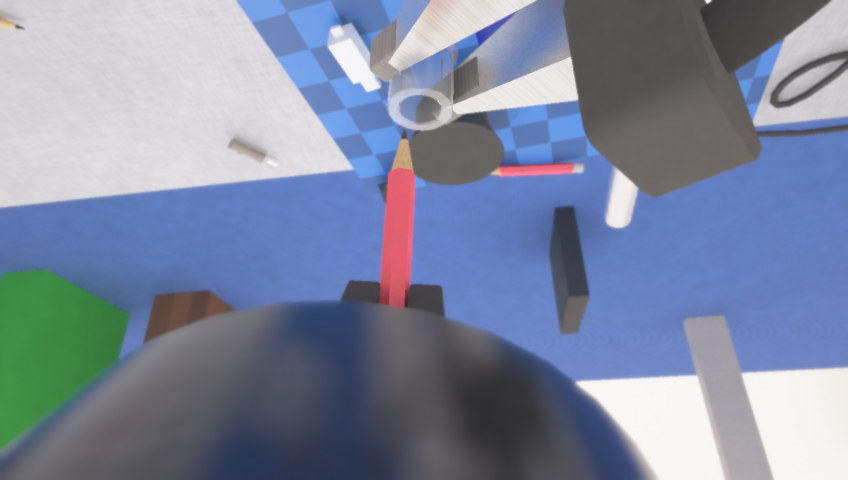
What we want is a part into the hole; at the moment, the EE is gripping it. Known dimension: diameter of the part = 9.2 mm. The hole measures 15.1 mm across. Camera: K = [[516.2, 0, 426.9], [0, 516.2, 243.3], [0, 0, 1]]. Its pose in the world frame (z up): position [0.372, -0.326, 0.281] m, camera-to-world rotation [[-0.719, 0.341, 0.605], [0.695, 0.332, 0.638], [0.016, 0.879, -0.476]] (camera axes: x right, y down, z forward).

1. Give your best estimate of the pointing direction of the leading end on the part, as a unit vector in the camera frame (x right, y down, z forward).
[0.03, -0.91, 0.42]

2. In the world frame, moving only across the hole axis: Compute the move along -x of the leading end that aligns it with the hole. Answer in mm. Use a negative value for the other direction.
+4.2

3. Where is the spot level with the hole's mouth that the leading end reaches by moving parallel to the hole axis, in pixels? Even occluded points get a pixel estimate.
[406, 111]

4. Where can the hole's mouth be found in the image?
[420, 110]

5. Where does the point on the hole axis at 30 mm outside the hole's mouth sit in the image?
[416, 183]

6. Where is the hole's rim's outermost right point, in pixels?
[441, 112]

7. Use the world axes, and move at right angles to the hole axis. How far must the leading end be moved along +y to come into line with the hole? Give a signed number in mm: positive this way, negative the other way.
+2.9

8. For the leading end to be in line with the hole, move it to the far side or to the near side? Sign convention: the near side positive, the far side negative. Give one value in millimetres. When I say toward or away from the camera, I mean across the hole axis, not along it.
+1.1

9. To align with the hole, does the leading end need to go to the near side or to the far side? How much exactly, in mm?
near side, 1.1 mm

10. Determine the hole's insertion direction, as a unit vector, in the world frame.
[-0.08, -0.01, -1.00]

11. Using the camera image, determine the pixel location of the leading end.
[404, 130]

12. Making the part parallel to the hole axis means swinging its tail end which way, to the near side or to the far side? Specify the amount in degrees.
0.0°

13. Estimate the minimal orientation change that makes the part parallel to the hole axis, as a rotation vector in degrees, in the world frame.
[0, 0, 0]

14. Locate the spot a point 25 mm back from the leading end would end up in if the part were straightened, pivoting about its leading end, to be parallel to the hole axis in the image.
[400, 192]

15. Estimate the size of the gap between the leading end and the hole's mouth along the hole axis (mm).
8.2 mm

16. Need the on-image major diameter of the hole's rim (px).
42 px

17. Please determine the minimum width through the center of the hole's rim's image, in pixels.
28 px

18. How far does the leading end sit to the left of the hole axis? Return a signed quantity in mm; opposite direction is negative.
+5.0

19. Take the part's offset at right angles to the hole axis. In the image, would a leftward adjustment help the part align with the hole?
No
